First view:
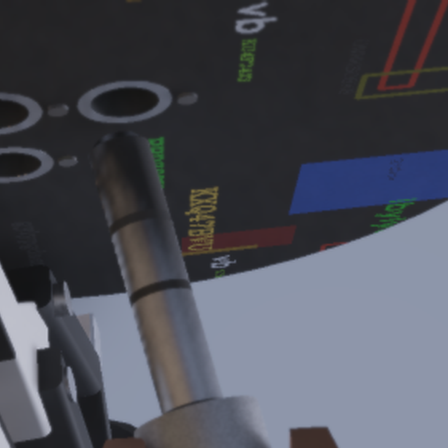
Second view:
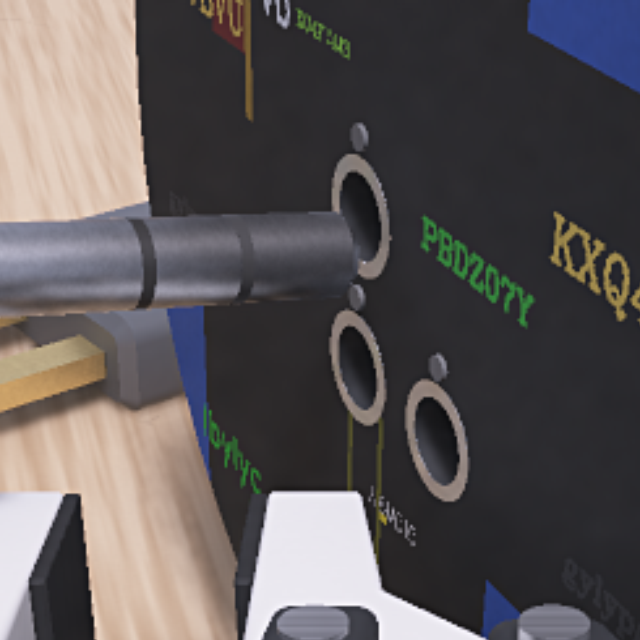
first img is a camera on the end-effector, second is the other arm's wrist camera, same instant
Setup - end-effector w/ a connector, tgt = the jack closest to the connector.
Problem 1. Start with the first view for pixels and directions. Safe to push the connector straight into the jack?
No. Tilt the connector's back end 8 deg left, pivoting on its leading end. Shift the connector 1.4 mm right and 2.9 mm towards the camera. Then slide it straight in.
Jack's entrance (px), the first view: [124, 102]
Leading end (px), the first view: [116, 141]
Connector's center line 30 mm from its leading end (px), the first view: [196, 417]
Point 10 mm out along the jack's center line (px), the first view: [138, 196]
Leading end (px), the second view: [345, 254]
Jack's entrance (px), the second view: [360, 216]
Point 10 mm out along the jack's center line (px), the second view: [241, 238]
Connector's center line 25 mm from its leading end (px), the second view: [22, 269]
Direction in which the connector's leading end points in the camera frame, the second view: [0.86, -0.15, 0.48]
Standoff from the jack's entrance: 2.8 mm
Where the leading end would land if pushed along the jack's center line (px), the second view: [378, 247]
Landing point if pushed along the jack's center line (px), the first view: [112, 116]

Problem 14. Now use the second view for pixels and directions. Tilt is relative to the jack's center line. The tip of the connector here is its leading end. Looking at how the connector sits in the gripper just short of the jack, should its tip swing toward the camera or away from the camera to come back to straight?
Its tip should swing 3° toward the camera.

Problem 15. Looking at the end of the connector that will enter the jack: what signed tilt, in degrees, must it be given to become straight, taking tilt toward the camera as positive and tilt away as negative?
3°
